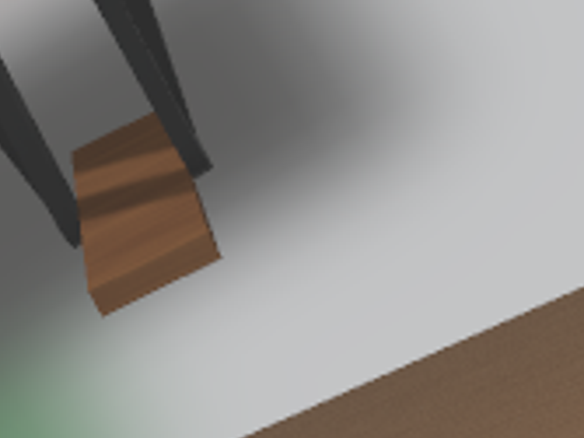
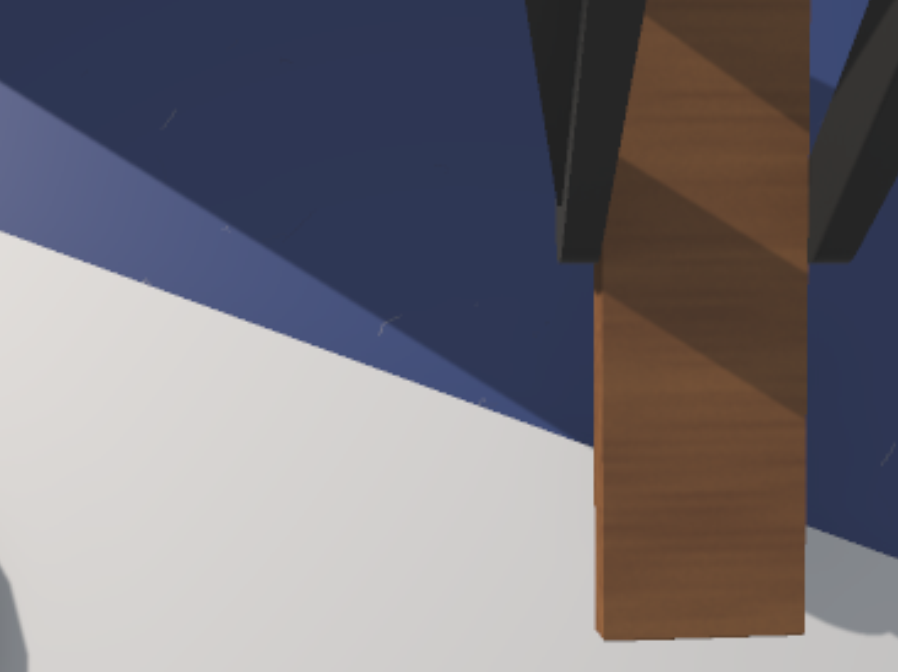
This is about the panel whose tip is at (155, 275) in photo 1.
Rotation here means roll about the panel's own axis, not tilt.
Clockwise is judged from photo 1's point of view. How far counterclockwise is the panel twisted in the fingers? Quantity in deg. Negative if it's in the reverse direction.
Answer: -4
